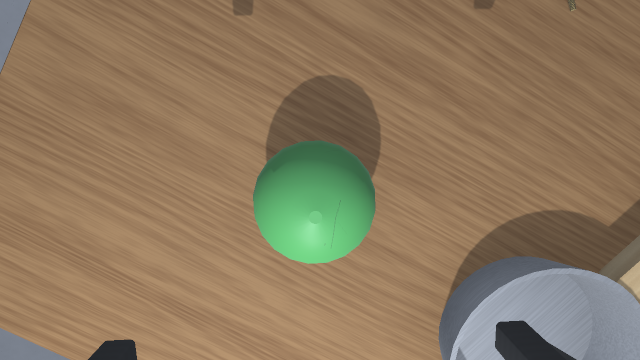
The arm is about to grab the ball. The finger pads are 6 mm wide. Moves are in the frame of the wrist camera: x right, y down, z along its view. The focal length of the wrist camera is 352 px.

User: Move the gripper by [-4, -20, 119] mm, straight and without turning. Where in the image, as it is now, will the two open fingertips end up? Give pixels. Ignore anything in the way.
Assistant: [232, 225] and [393, 218]

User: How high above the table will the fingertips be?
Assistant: 24 mm

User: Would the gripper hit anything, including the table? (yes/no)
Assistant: no
